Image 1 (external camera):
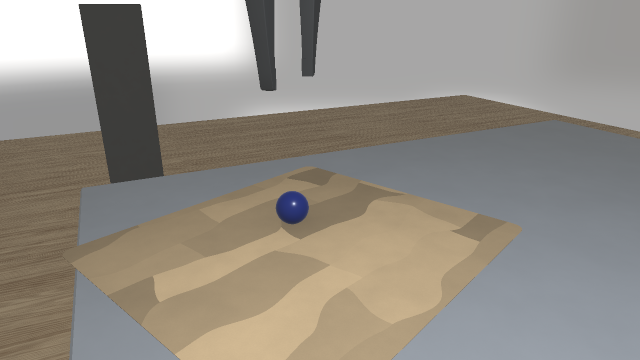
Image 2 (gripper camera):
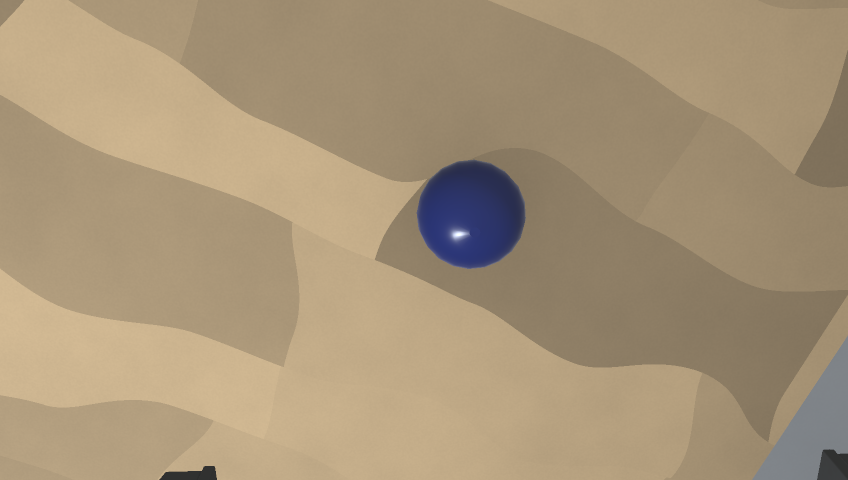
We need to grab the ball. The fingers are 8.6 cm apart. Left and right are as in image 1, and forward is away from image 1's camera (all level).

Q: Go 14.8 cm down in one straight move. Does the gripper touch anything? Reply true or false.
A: true
